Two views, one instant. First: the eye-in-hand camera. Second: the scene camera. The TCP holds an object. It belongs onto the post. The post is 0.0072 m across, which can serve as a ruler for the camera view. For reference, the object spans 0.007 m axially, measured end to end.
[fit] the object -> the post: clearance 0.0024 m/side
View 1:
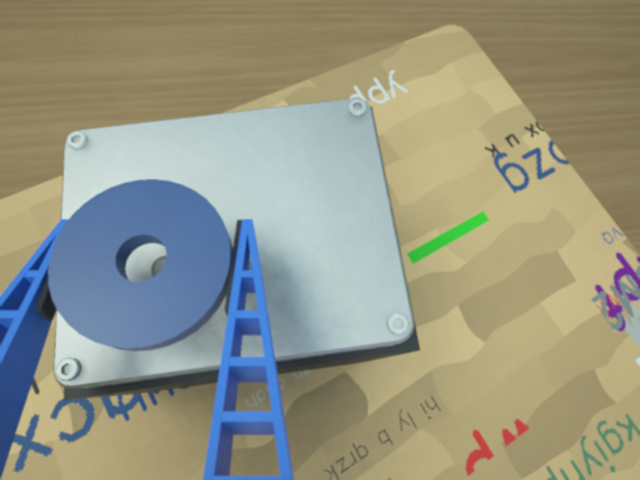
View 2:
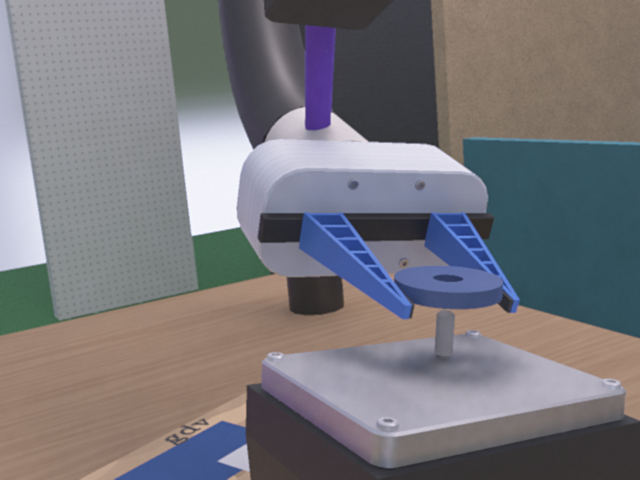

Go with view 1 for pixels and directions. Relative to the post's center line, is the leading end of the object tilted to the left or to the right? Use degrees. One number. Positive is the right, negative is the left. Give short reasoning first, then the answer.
Leading end at (149, 265)
10 mm back along its center line: (135, 252)
If it were straight, that would be at (133, 255)
The difference has a component of 1.9 px to the right
At about 4.3 px/mm, that's 1.9 / 4.3 = 0.4 mm
Its rear end leans asin(0.4 / 10) = 2° that way, so its leading end points to the left
=> -2
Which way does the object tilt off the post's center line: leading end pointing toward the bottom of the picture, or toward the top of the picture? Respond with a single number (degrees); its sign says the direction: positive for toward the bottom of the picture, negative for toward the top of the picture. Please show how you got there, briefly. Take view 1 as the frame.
Leading end at (149, 265)
10 mm back along its center line: (135, 252)
If it were straight, that would be at (133, 255)
The difference has a component of 2.2 px toward the top of the picture
At about 4.18 px/mm, that's 2.2 / 4.18 = 0.5 mm
Its rear end leans asin(0.5 / 10) = 3° that way, so its leading end points toward the bottom of the picture
=> 3
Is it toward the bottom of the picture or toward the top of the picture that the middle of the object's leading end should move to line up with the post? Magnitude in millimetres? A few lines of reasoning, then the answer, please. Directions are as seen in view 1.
Leading end at (149, 265), post at (162, 267)
Gap along the axis ≈ 6.4 mm
Pushed straight on, it lands at (158, 271)
Its miss has a component of 4.3 px toward the bottom of the picture
Scale that way ≈ 3.65 px/mm
Offset = 4.3 / 3.65 = 1.2 mm
=> up, 1.2 mm
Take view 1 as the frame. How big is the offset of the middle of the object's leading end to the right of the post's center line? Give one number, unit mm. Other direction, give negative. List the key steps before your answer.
Leading end at (149, 265), post at (162, 267)
Gap along the axis ≈ 6.4 mm
Pushed straight on, it lands at (158, 271)
Its miss has a component of 3.0 px to the left
Scale that way ≈ 3.72 px/mm
Offset = 3.0 / 3.72 = 0.8 mm
=> -0.8
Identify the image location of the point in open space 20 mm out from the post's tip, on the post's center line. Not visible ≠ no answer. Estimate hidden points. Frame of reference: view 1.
(131, 245)
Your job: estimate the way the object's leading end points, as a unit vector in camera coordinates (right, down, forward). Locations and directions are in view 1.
[-0.04, 0.35, 0.94]
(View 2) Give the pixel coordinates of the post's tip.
(446, 310)
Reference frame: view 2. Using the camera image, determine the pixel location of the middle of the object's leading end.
(447, 294)
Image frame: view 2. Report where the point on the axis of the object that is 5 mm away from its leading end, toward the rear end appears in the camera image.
(447, 282)
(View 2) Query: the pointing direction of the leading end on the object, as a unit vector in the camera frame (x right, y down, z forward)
[-0.02, 0.98, 0.19]
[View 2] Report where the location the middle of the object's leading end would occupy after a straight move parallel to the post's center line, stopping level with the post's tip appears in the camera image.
(446, 310)
